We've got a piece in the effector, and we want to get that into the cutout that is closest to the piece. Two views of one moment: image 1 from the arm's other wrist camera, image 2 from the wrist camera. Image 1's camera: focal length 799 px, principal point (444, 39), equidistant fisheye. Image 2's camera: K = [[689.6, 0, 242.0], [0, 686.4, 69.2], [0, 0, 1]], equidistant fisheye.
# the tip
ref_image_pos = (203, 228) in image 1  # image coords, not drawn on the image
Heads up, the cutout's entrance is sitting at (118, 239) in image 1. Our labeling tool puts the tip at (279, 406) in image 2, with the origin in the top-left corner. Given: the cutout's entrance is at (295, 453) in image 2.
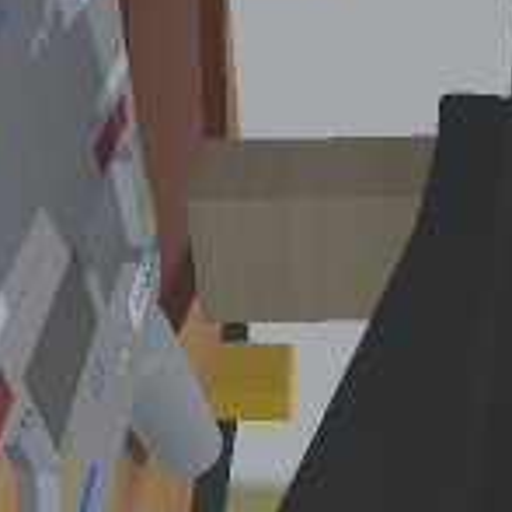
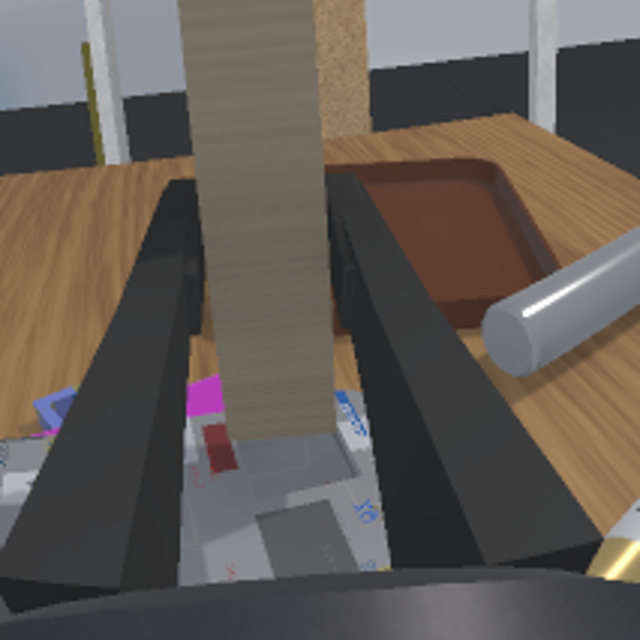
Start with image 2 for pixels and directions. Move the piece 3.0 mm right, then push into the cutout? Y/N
No. Tilt the piece's tail end 3.0 degrees closer to the camera, pivoting on its tip. Turn it 10.9 degrees counterclockwise, as seen from its tail end. Then make that move, and guide it straight in.
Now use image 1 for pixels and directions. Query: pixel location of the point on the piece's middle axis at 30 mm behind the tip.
(375, 225)
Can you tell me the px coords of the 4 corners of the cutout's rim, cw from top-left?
(123, 139), (146, 245), (117, 340), (84, 231)
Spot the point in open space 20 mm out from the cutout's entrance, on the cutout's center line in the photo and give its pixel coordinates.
(226, 243)
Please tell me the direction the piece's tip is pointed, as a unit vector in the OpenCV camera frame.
[-0.99, 0.01, -0.14]
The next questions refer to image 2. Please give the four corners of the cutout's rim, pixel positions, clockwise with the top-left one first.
(234, 431), (330, 412), (363, 475), (255, 500)
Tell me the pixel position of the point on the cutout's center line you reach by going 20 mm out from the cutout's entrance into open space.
(291, 393)
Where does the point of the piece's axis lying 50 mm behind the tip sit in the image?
(263, 210)
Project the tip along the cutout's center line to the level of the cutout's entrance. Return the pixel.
(283, 454)
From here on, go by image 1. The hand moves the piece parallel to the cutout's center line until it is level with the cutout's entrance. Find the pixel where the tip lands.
(116, 224)
